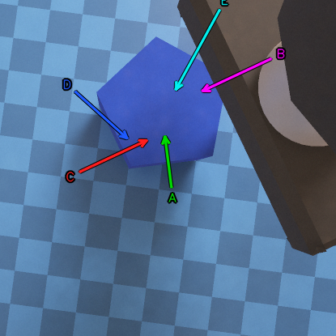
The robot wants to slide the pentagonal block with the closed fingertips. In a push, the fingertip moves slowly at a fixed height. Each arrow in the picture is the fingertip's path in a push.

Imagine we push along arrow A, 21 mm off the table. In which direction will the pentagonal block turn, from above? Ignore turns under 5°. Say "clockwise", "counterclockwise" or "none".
none
